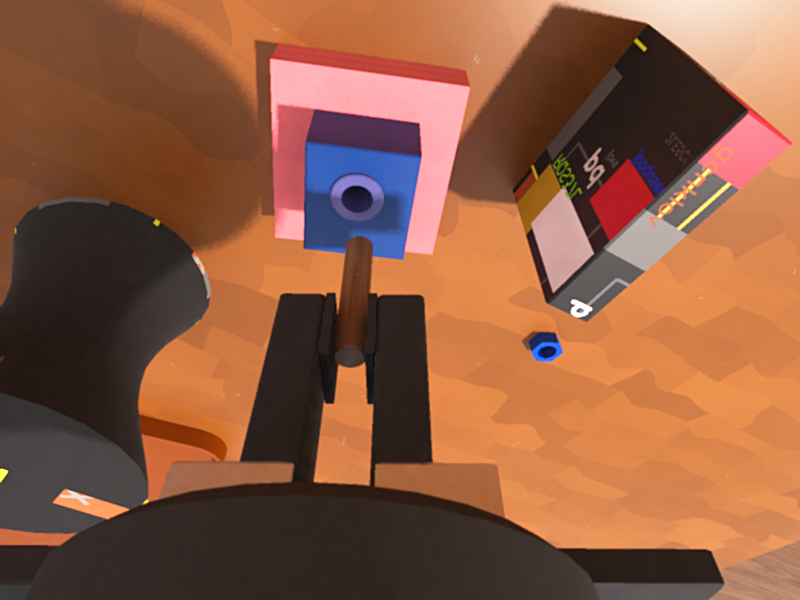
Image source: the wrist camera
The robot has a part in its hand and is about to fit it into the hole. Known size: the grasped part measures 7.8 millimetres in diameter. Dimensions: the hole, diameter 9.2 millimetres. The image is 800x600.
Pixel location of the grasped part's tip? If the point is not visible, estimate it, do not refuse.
[359, 245]
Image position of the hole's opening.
[357, 199]
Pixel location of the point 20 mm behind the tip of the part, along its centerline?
[355, 292]
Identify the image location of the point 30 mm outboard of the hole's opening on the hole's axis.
[350, 264]
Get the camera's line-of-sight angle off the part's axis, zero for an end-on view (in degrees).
37.1
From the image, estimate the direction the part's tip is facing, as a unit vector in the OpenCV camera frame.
[0.00, -0.68, 0.73]
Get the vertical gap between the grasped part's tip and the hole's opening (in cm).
1.01
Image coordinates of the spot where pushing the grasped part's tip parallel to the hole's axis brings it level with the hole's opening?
[361, 225]
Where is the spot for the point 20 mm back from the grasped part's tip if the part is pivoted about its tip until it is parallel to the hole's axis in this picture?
[355, 292]
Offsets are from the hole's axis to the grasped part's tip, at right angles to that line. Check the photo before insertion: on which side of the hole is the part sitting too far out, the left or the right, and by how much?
The right, 2.1 mm
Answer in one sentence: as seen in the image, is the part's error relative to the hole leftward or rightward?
Its error is rightward.
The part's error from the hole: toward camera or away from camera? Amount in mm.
Away from camera, 9.0 mm.
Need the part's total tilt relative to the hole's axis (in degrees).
0.0
